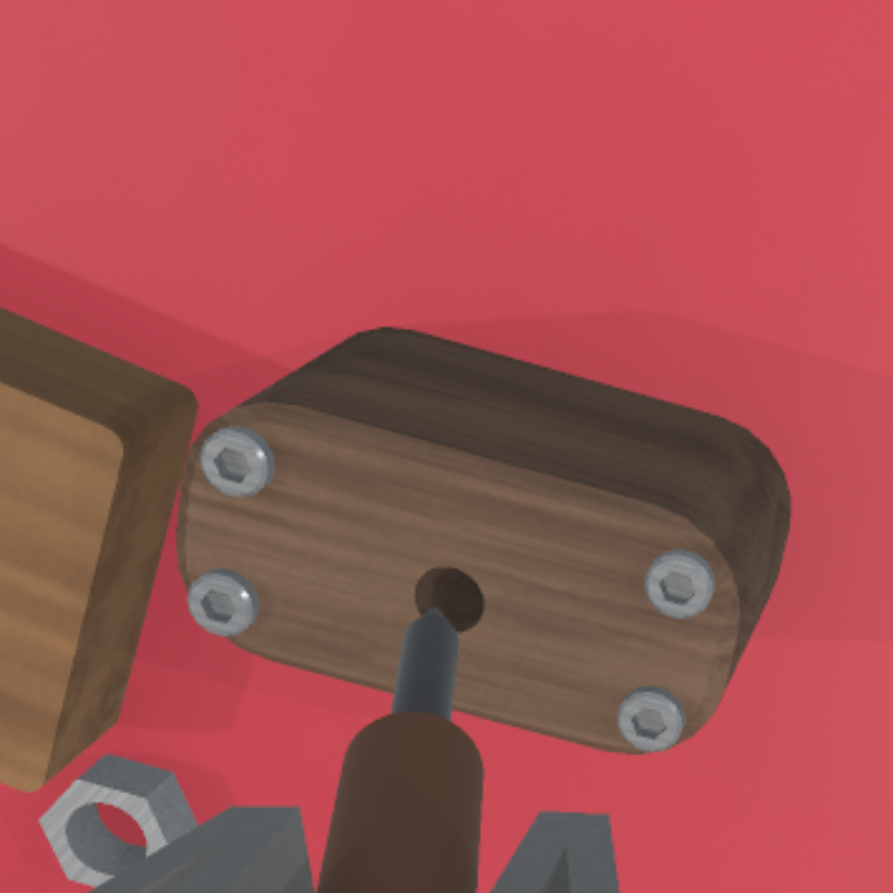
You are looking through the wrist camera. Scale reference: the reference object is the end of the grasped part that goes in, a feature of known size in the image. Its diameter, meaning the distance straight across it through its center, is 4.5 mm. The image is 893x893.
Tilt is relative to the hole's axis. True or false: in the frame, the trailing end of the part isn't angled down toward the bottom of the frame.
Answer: False
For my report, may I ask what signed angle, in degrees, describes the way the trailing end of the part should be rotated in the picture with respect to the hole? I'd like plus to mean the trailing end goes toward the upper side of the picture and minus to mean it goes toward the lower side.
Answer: +2°
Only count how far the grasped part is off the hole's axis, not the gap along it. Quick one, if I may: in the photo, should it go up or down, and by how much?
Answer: Up, 1 mm
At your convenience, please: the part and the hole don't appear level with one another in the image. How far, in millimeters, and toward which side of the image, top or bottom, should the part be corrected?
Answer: Toward the top, 1 mm
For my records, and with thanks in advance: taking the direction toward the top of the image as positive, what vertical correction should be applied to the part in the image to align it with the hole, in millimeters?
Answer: +1 mm
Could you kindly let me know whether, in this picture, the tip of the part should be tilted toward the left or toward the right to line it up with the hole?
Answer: The tip should be tilted toward the right.
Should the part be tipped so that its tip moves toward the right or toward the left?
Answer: Its tip should move toward the right.
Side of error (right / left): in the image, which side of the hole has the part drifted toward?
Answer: Left
